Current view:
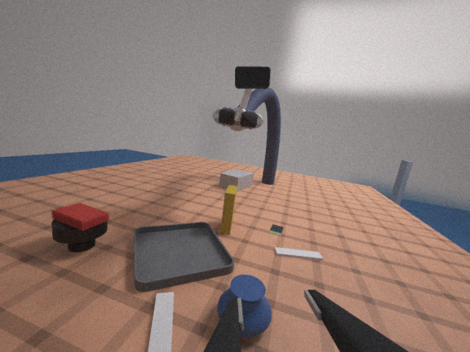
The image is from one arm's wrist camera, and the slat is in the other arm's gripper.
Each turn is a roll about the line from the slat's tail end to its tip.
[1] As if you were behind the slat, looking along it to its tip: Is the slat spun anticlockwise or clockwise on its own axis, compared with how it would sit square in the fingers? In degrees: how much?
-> 17° anticlockwise
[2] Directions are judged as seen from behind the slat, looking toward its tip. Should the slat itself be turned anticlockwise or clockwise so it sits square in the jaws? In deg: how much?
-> 17° clockwise
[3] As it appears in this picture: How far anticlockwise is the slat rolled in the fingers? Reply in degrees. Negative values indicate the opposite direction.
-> -17
